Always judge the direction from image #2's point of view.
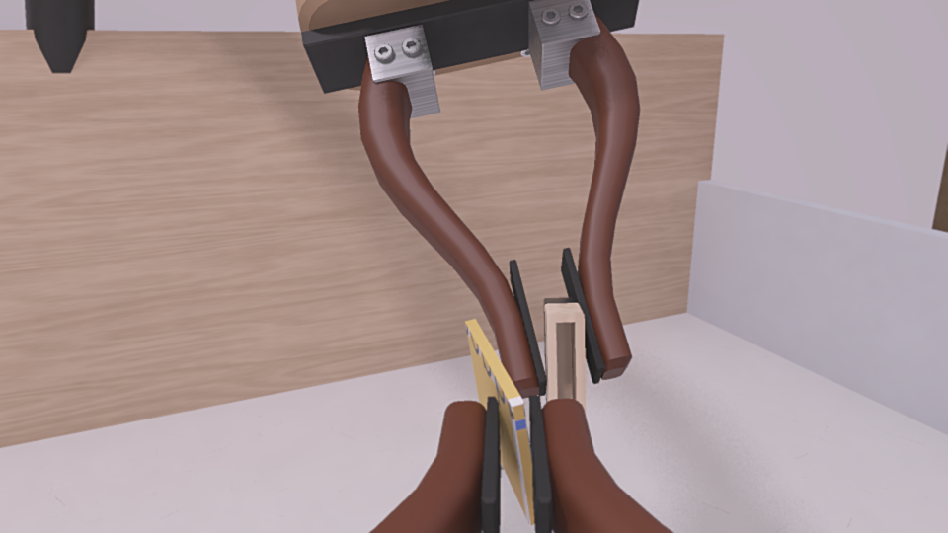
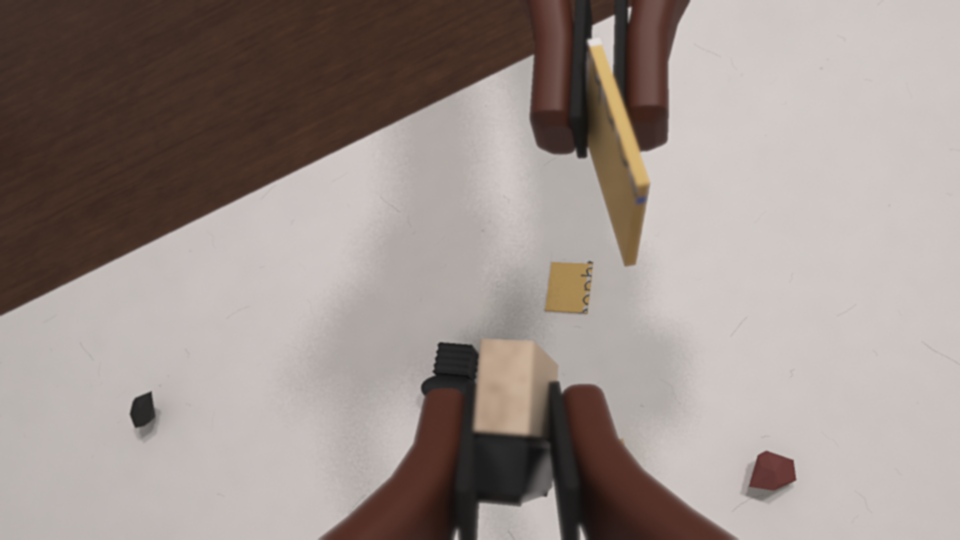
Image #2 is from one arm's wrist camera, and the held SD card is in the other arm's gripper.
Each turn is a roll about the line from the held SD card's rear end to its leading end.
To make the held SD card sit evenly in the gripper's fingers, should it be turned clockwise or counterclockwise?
counterclockwise
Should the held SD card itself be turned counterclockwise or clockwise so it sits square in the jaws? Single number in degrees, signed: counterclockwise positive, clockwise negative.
6
